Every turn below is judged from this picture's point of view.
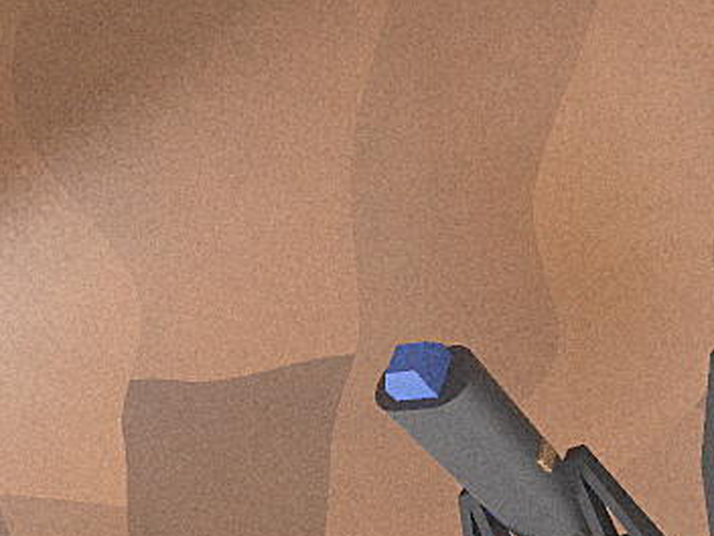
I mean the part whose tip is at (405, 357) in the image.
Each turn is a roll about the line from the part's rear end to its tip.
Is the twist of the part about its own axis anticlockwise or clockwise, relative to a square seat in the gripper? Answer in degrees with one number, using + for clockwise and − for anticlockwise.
17
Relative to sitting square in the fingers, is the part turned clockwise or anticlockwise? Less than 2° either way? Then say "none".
clockwise
